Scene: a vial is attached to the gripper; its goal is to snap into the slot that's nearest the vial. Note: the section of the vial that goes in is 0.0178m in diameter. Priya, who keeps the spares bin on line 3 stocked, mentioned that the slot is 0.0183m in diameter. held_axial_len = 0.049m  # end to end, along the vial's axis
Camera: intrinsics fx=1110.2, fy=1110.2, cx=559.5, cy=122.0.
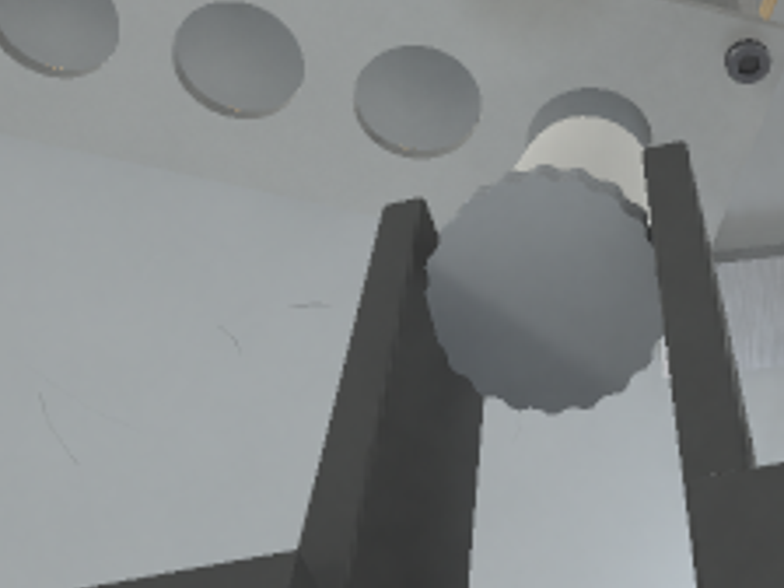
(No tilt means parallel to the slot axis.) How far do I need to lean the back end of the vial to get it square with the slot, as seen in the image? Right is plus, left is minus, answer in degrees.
4.8°
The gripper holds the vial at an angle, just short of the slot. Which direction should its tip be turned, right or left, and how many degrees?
Left, 4.8 degrees
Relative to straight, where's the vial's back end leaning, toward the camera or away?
It's leaning toward the camera.
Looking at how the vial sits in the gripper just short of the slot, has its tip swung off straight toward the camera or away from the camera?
Its tip has swung 20.0° away from the camera.
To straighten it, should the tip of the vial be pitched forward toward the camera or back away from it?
The tip should be pitched forward toward the camera.
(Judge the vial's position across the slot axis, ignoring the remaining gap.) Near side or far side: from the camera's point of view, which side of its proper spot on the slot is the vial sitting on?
Near side
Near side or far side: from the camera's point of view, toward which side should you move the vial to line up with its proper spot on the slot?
Far side
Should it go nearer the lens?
No
